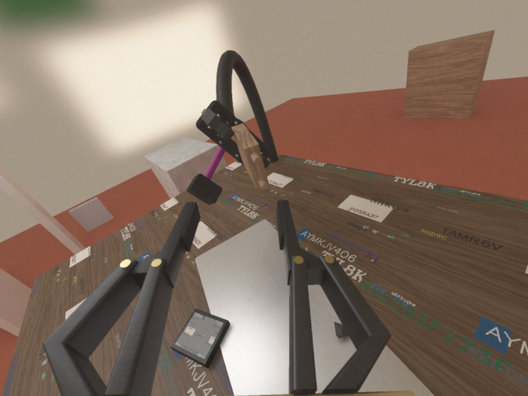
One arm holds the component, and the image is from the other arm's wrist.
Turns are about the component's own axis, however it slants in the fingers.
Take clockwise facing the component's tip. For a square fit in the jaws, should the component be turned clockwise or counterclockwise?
Counterclockwise
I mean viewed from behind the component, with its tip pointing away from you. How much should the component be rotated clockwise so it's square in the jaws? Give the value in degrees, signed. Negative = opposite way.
31
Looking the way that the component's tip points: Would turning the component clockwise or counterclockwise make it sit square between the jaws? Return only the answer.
Clockwise
